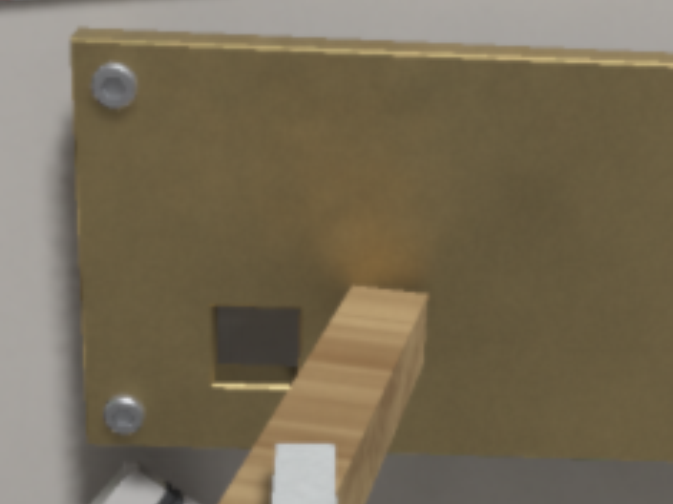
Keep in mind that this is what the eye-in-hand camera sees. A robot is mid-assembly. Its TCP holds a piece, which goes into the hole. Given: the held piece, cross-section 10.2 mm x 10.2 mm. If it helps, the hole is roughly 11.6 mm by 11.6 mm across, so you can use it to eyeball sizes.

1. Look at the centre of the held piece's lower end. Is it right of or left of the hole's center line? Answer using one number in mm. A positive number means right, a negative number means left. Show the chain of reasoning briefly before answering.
Tip at (388, 325), hole at (256, 347)
Gap along the axis ≈ 1.4 mm
Pushed straight in, it lands at (387, 321)
Its miss has a component of 131.4 px right
Scale that way ≈ 7.38 px/mm
Offset = 131.4 / 7.38 = 17.8 mm
=> 17.8
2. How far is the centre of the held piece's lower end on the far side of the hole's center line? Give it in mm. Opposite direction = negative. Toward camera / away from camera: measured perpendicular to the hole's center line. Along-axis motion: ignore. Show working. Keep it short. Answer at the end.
Tip at (388, 325), hole at (256, 347)
Gap along the axis ≈ 1.4 mm
Pushed straight in, it lands at (387, 321)
Its miss has a component of 26.7 px towards the camera
Scale that way ≈ 6.75 px/mm
Offset = 26.7 / 6.75 = 4.0 mm
=> -4.0
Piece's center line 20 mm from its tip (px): (356, 387)
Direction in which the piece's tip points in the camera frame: [0.21, -0.40, 0.89]
